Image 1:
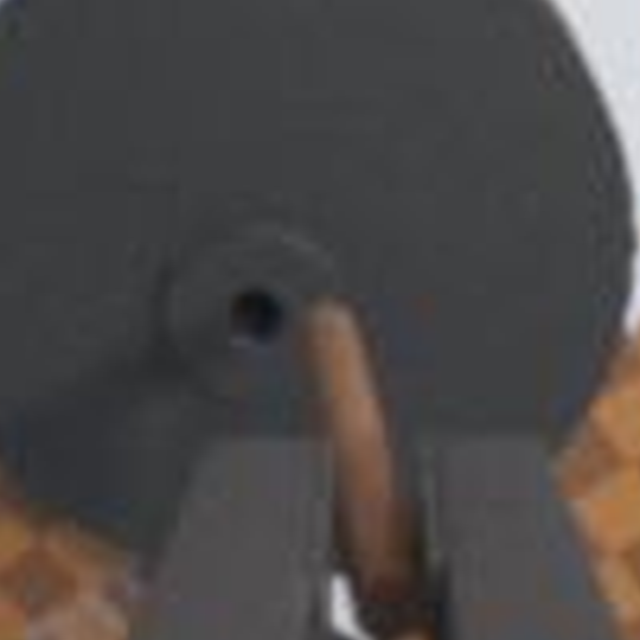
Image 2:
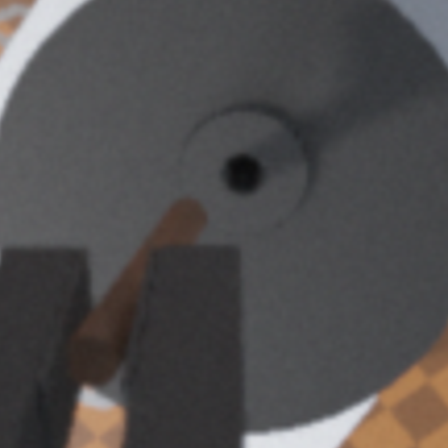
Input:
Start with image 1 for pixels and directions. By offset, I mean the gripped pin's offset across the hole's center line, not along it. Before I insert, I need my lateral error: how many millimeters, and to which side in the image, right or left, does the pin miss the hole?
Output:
8 mm, right
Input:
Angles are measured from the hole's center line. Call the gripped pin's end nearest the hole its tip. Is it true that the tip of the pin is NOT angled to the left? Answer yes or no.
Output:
no
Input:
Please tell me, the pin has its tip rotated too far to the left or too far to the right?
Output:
Too far to the left.
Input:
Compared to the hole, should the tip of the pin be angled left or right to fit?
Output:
Right.
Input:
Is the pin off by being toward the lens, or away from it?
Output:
Toward the lens, 4 mm.
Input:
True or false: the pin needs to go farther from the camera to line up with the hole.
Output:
True
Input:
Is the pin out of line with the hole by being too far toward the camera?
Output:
Yes
